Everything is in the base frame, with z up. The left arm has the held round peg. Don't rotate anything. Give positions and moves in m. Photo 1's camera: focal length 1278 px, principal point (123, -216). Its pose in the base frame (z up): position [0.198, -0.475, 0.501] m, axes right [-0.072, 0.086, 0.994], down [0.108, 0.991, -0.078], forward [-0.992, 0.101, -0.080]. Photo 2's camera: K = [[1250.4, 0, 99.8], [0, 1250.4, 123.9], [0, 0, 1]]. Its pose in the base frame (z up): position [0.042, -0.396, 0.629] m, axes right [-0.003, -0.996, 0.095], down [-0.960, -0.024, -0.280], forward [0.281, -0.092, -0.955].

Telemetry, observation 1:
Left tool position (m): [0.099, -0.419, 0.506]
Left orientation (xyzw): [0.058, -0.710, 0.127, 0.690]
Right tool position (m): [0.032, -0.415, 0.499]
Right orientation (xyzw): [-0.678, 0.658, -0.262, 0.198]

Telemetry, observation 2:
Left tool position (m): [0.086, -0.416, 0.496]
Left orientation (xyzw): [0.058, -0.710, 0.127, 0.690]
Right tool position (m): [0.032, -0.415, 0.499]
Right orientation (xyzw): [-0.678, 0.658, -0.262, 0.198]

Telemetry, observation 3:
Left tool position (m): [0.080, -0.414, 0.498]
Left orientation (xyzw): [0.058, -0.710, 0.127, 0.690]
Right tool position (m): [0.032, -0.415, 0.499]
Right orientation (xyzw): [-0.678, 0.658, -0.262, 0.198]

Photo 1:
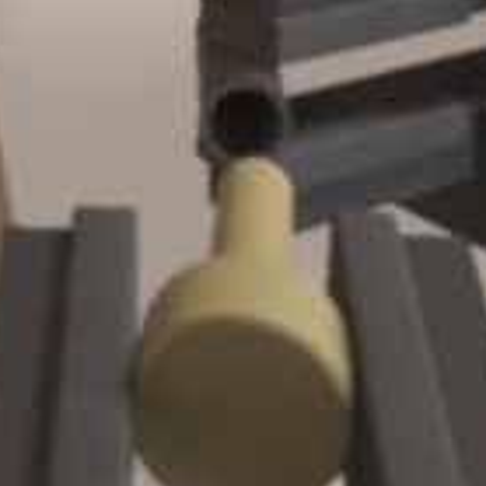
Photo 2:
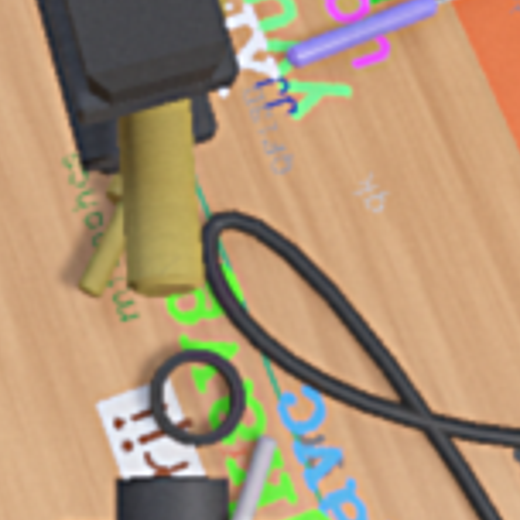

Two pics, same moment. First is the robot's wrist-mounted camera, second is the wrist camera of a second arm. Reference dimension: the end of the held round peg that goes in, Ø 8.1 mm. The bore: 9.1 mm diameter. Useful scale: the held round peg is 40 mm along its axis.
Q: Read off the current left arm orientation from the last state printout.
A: [0.058, -0.710, 0.127, 0.690]

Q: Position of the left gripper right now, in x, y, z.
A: [0.080, -0.414, 0.498]
